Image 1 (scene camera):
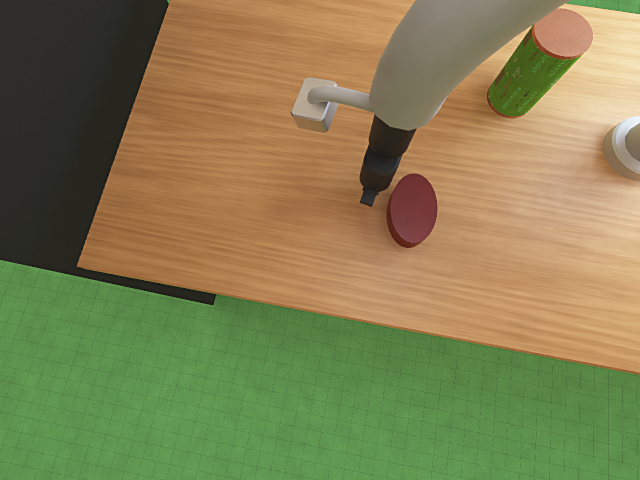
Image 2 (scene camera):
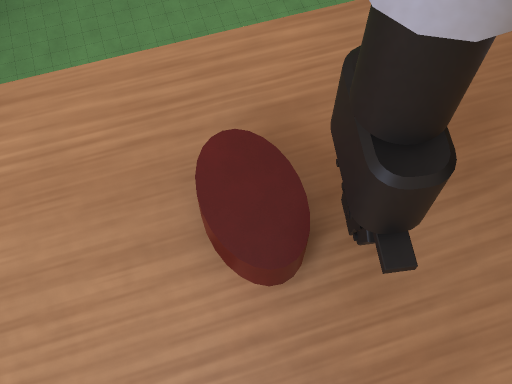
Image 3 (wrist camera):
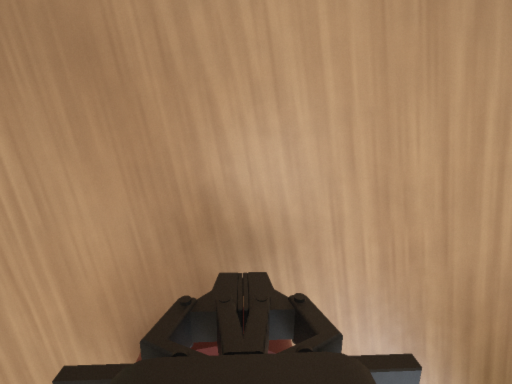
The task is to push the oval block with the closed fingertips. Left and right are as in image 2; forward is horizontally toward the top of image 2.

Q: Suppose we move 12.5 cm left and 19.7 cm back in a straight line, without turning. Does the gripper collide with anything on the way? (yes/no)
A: yes
